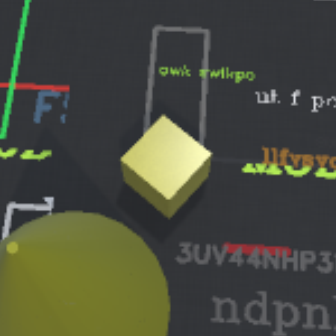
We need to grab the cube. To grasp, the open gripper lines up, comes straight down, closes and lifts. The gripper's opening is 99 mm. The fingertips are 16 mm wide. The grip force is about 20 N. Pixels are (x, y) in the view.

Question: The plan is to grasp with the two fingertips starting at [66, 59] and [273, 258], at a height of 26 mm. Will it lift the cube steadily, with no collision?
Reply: No.
